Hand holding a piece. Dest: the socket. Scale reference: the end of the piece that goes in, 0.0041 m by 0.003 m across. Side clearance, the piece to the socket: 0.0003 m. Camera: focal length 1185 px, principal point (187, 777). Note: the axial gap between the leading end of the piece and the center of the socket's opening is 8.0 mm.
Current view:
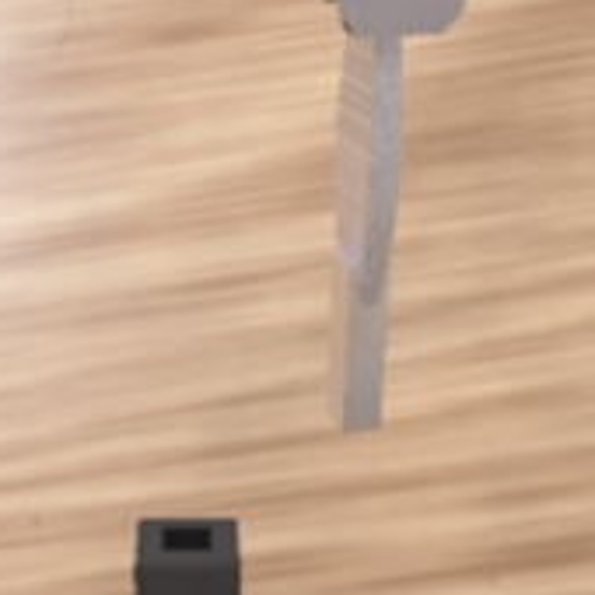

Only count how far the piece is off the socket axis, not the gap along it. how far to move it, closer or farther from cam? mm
closer, 4.5 mm
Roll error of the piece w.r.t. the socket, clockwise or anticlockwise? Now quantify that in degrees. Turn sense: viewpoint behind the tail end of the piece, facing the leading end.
Can't tell exactly from this view: probably between 3° clockwise and 27° anticlockwise. I'd look again from closer, or from another side.
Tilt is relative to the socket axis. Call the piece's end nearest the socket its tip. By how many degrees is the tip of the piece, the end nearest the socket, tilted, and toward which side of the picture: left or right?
2° to the right
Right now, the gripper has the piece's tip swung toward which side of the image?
Right
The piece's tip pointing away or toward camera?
away
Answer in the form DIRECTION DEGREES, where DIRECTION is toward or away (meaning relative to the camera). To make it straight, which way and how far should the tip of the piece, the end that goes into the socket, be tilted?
toward 5
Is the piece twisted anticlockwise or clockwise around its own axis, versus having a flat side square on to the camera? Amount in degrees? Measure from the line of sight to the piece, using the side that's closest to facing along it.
Unclear from this view: somewhere between 7° clockwise and 24° anticlockwise. I'd look again from closer, or from another side.
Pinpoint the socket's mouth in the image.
(187, 538)
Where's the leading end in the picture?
(352, 421)
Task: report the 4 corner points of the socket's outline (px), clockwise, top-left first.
(164, 526), (210, 526), (211, 550), (164, 550)
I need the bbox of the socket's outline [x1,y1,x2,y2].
[164, 526, 211, 550]
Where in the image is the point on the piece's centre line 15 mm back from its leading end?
(364, 211)
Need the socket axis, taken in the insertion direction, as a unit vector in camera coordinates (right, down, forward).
[0.00, 0.82, 0.57]
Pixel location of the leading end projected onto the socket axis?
(187, 437)
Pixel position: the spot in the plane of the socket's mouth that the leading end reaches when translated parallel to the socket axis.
(344, 520)
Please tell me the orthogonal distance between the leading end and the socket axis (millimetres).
13.2 mm
